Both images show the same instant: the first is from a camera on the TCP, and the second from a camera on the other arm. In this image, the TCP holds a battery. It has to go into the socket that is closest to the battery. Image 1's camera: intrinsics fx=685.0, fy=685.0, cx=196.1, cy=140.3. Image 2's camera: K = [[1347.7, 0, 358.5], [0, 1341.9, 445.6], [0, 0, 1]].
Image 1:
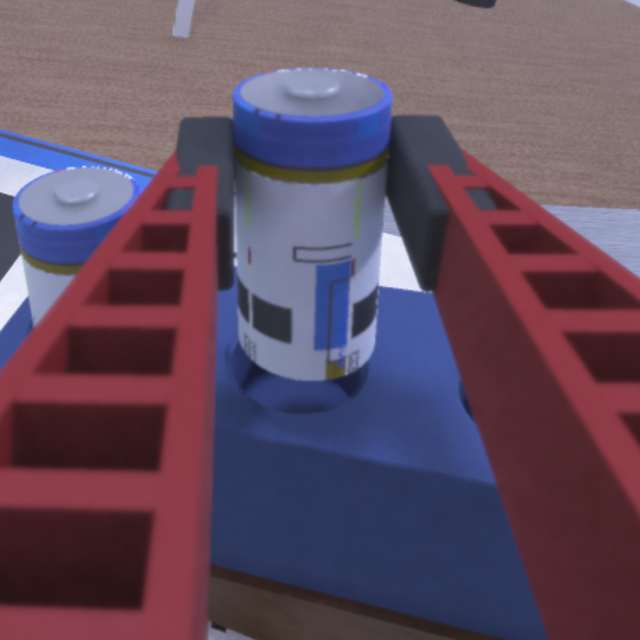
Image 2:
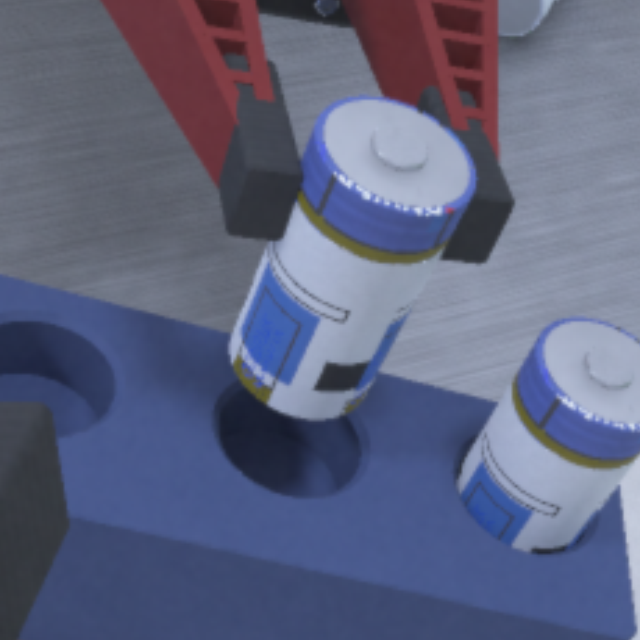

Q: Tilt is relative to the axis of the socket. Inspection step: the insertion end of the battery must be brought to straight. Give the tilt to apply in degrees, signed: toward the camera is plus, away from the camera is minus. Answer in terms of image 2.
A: 2°
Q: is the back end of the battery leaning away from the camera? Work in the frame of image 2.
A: no
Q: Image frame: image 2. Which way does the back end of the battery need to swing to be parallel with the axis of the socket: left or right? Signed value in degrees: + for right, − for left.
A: -1
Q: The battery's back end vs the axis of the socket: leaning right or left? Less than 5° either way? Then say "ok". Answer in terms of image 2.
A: ok
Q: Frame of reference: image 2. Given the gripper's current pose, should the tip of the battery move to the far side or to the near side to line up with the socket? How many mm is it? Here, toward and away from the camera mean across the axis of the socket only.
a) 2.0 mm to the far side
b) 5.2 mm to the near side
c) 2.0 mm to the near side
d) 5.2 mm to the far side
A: b
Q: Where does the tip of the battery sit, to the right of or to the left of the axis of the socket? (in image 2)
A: Left
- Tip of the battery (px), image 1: x=305, y=334
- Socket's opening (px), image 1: x=295, y=358
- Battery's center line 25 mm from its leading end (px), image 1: x=308, y=222
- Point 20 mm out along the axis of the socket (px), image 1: x=298, y=280
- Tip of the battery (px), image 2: x=300, y=363
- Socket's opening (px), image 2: x=292, y=433
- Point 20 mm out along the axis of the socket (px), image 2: x=324, y=359
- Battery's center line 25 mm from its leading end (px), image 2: x=344, y=266
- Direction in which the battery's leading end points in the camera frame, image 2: [-0.33, 0.59, 0.74]
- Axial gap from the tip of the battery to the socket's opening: 12.0 mm
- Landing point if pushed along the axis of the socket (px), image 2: x=281, y=406
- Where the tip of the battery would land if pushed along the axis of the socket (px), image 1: x=303, y=380
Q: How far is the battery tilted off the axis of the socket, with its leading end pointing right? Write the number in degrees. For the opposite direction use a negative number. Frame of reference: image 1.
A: 1
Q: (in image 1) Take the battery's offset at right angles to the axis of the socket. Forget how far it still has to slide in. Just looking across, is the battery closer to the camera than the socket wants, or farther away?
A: closer
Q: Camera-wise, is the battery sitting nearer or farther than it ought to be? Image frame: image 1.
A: nearer
